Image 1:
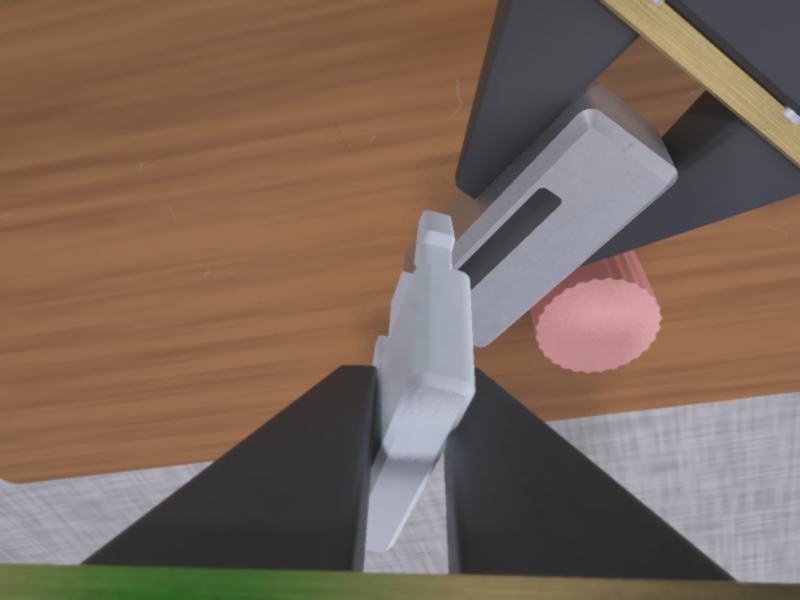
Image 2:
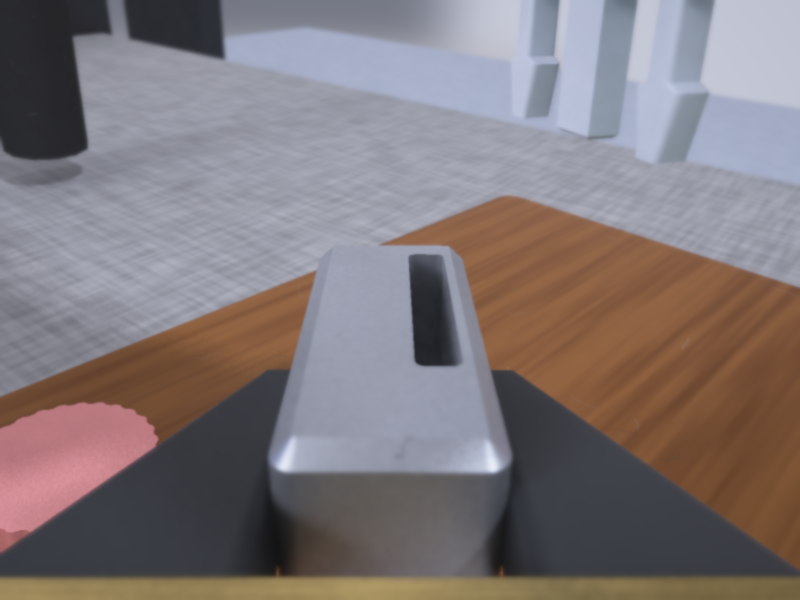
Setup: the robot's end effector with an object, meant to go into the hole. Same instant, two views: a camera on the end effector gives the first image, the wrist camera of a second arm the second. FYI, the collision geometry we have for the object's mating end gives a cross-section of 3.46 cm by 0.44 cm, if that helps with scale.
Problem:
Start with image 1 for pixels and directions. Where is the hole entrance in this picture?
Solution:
(490, 254)
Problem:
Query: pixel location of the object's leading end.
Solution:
(409, 287)
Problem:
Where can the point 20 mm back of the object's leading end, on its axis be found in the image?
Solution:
(405, 379)
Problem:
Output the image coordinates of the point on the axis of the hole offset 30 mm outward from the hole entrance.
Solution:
(500, 366)
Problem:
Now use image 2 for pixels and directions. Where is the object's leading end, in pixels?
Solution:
(586, 134)
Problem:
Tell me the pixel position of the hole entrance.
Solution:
(431, 300)
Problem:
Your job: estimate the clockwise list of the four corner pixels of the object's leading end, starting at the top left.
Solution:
(510, 114), (537, 112), (688, 161), (653, 164)
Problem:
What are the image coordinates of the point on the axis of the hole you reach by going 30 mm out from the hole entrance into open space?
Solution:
(438, 74)
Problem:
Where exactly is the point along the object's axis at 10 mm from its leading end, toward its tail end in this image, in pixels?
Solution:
(596, 49)
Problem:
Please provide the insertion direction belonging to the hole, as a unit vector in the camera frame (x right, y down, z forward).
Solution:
[-0.01, 0.91, 0.42]
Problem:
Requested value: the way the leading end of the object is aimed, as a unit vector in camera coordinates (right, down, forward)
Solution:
[-0.01, 0.91, 0.42]
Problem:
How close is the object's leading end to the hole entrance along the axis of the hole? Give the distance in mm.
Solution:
23.0 mm
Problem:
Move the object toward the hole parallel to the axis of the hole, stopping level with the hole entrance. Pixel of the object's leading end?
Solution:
(565, 301)
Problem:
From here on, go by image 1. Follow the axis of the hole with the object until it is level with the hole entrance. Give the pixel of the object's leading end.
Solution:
(414, 207)
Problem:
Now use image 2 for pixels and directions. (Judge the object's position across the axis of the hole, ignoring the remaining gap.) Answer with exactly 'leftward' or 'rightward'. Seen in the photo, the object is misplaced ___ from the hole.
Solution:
rightward
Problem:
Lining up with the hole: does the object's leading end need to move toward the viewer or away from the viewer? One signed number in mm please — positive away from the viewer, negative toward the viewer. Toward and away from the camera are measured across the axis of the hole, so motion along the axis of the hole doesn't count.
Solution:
-3.1
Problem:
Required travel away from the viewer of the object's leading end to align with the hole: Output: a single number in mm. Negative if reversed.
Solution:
-3.1
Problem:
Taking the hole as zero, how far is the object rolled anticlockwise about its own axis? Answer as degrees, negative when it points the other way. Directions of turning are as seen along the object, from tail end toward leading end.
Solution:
20
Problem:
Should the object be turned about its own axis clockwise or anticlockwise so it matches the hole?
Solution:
clockwise
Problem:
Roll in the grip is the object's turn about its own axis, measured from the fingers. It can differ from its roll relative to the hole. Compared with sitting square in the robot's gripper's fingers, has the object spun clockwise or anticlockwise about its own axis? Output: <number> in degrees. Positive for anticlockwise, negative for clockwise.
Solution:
-15
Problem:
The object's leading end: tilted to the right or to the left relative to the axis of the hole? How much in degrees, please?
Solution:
0°
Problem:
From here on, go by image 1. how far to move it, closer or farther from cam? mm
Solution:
farther, 11.7 mm
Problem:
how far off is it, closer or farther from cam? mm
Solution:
closer, 11.7 mm
